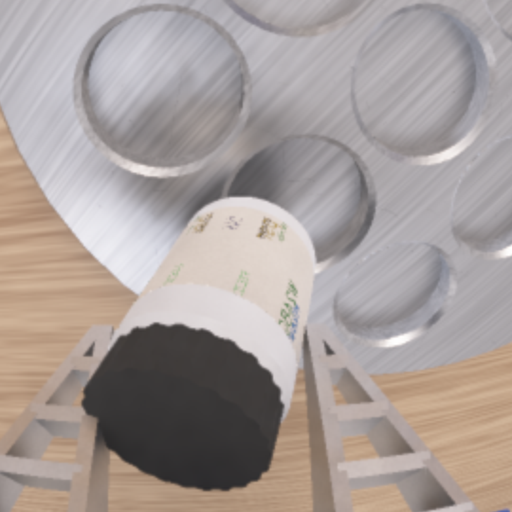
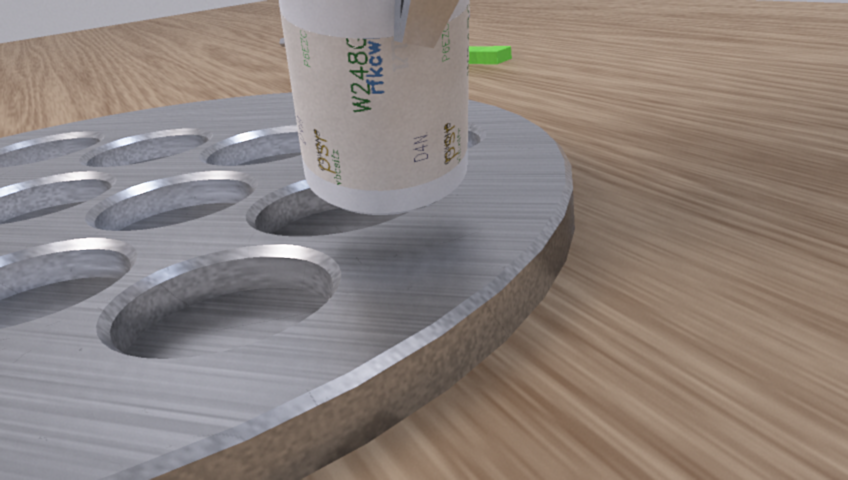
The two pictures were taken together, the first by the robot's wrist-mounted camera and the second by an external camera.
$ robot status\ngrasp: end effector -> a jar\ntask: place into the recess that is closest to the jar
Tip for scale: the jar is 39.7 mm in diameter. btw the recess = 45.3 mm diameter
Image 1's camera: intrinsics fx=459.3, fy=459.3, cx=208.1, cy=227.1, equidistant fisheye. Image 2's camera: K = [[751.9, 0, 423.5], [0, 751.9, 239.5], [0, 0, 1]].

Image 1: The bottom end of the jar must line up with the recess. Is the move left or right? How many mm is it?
18.2 mm right

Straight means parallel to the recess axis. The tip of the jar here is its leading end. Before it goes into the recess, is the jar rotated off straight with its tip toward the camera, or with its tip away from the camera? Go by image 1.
It's rotated with its tip away from the camera.

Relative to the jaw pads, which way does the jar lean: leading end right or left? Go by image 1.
Right

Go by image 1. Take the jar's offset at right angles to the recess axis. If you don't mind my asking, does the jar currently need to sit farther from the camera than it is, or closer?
closer

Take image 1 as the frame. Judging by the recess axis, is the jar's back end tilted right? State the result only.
No
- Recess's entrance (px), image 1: (300, 211)
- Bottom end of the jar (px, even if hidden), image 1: (248, 255)
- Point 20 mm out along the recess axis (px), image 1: (312, 246)
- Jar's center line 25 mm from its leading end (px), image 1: (227, 307)
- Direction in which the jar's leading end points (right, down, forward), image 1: [0.28, -0.47, 0.84]
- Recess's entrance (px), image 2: (338, 199)
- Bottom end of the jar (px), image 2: (386, 171)
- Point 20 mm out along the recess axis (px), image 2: (325, 126)
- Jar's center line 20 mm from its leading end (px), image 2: (381, 98)
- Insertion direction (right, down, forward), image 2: [0.12, 0.92, 0.38]
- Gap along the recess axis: 9.7 mm
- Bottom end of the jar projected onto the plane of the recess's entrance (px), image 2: (392, 208)
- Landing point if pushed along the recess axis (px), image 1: (246, 238)

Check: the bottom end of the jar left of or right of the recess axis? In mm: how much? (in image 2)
13.3 mm right

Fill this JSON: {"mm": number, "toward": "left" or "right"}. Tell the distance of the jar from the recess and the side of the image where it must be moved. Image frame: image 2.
{"mm": 13.3, "toward": "left"}
